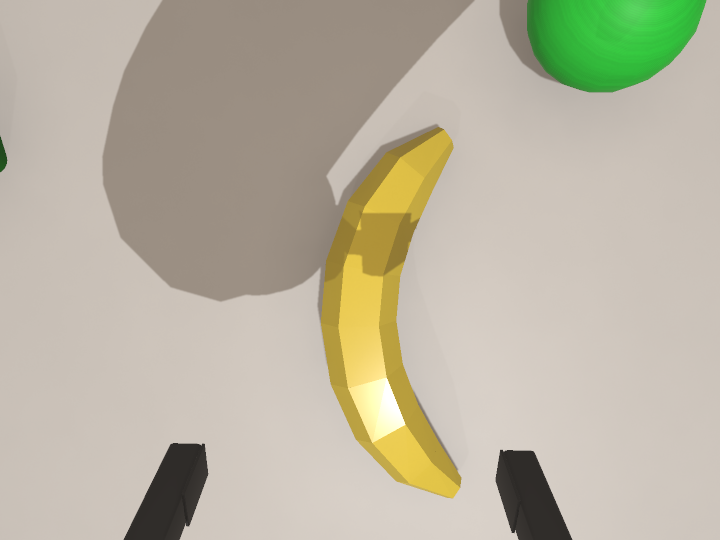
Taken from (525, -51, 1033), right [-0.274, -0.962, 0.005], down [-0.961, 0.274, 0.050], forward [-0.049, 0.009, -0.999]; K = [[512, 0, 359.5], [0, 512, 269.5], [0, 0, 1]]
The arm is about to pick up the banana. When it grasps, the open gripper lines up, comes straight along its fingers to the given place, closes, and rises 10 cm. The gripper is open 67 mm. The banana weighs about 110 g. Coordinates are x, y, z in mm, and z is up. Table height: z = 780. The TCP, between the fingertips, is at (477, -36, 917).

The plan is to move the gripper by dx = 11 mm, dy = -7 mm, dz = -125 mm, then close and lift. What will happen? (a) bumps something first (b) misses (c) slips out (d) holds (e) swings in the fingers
d
